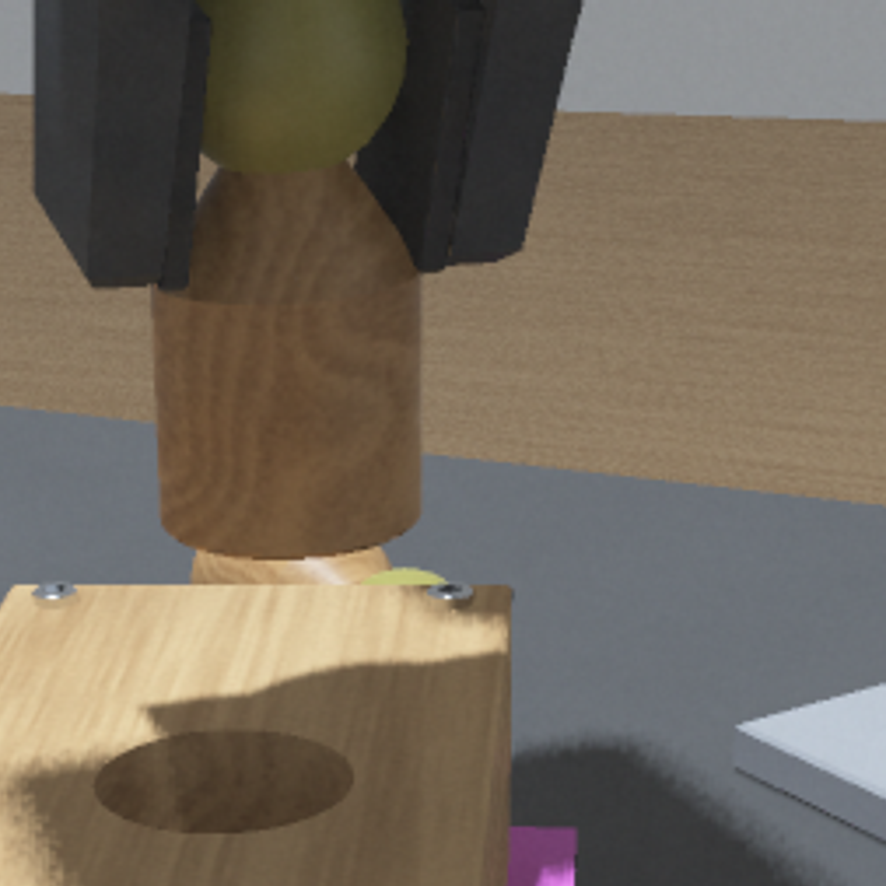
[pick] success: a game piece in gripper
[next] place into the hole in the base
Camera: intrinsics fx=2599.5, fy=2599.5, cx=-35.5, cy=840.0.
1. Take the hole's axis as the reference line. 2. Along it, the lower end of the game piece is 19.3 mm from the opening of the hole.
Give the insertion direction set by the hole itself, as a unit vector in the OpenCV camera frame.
[0.08, 0.91, 0.42]

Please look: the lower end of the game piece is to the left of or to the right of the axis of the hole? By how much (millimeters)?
6.0 mm right

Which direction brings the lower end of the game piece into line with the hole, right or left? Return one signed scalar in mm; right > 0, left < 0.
-6.0

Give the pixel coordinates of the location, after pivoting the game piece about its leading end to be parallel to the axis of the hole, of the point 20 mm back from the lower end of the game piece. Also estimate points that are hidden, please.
(283, 270)

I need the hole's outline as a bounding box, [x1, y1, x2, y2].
[93, 729, 354, 833]

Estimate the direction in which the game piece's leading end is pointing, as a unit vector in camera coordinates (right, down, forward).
[0.07, 0.91, 0.42]

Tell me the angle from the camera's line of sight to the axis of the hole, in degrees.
66.4

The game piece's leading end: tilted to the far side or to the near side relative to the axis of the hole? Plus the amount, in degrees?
0.1° to the far side

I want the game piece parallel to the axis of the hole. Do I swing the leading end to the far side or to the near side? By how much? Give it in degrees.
0.1° to the near side

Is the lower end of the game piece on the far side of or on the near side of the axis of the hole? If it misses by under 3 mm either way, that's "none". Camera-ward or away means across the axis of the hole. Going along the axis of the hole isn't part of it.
Far side

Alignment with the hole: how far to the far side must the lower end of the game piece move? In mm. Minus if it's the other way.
-7.2

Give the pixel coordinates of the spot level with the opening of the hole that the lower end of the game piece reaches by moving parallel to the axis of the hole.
(296, 741)

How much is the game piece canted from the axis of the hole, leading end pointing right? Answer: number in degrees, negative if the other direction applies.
-0.3

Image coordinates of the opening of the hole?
(223, 779)
